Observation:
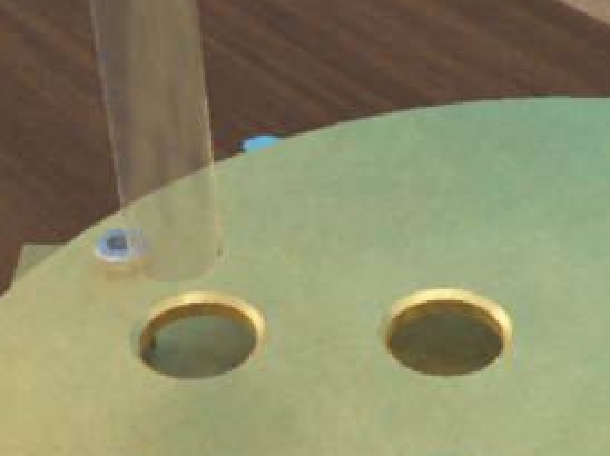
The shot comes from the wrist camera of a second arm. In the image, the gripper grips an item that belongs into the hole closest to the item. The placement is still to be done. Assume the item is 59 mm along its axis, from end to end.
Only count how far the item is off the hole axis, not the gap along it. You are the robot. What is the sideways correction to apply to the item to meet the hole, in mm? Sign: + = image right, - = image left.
+1.2 mm
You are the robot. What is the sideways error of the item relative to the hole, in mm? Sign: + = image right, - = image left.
-1.2 mm
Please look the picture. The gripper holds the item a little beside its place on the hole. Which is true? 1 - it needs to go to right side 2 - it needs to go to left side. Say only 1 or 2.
1
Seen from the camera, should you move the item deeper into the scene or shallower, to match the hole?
Deeper
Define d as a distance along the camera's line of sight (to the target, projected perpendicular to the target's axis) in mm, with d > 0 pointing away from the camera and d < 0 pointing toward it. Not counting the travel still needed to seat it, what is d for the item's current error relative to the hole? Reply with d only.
-3.4
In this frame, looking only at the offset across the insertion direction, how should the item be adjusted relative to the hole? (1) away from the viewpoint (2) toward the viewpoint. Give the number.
1
